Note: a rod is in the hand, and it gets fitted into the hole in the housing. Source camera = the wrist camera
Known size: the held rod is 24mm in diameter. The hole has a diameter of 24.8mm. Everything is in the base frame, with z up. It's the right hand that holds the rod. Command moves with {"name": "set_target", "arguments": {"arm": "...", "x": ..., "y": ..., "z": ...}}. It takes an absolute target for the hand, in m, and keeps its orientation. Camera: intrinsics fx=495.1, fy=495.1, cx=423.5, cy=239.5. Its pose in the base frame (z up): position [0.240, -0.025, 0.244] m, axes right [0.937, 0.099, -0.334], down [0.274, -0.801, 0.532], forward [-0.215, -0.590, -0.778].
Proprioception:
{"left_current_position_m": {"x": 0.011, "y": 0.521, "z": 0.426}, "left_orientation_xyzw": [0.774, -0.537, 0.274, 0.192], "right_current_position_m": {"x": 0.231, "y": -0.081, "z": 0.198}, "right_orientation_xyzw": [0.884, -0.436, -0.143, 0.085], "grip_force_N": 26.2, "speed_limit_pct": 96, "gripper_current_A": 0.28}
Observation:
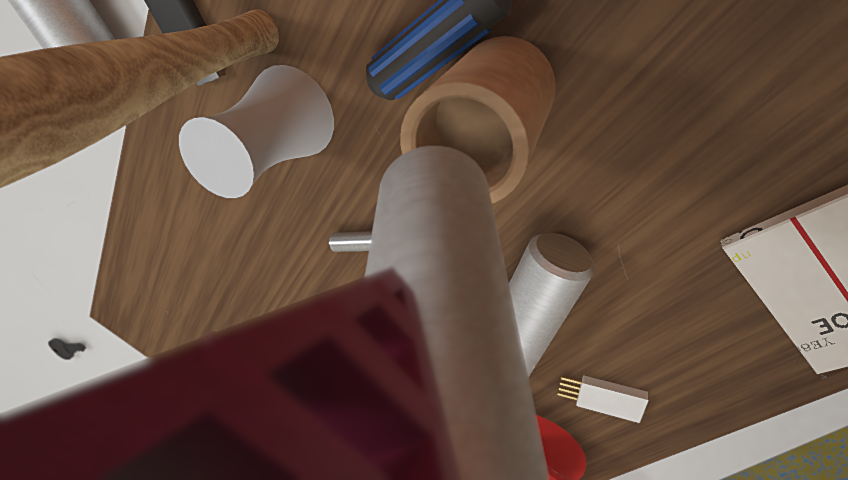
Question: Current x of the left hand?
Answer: 0.011 m

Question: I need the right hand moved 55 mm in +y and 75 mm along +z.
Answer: {"name": "set_target", "arguments": {"arm": "right", "x": 0.231, "y": -0.026, "z": 0.273}}
